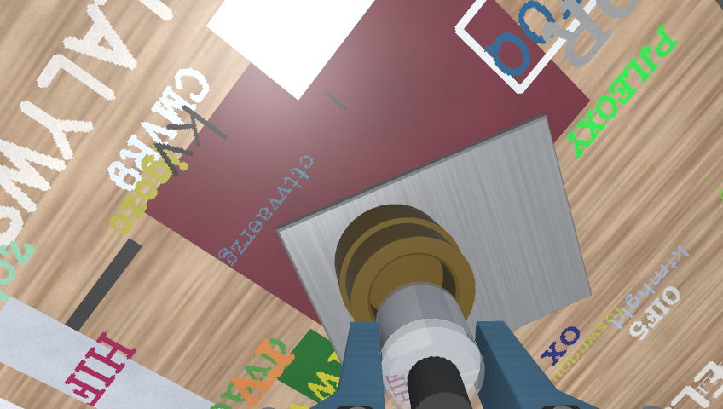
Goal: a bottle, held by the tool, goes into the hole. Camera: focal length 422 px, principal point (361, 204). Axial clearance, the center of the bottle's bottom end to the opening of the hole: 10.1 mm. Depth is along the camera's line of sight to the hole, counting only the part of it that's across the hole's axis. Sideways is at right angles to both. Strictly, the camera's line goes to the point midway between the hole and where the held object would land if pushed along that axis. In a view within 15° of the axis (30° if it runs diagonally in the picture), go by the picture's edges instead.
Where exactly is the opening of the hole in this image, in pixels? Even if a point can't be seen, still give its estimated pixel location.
(414, 297)
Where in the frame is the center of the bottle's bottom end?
(417, 317)
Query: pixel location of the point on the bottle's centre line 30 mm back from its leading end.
(434, 384)
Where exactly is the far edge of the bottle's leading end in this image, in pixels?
(432, 344)
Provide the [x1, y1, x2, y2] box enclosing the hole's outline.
[370, 255, 456, 337]
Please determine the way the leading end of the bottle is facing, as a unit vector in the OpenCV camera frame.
[0.00, -0.25, 0.97]
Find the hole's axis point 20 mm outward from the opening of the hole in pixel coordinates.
(434, 331)
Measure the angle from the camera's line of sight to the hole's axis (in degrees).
31°
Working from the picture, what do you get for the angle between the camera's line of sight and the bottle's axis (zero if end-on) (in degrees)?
30°
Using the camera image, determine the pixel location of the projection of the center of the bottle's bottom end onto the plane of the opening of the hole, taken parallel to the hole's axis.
(408, 301)
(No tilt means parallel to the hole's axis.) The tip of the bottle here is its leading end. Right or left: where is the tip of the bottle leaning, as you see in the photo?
right
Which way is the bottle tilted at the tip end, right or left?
Right
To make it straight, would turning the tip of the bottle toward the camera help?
Yes
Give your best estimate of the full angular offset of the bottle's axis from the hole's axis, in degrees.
9°
